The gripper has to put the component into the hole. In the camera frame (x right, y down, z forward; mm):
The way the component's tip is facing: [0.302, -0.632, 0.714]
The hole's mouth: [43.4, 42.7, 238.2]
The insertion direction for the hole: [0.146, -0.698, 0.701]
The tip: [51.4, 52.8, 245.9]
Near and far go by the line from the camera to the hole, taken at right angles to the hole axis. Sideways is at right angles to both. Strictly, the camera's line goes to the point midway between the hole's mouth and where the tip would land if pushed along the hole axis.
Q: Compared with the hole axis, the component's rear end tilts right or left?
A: left
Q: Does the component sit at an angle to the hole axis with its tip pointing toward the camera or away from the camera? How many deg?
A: away, 4°
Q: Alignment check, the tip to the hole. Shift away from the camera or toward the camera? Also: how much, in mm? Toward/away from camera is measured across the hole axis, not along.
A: toward, 14 mm
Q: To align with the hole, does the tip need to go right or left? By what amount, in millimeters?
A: left, 7 mm
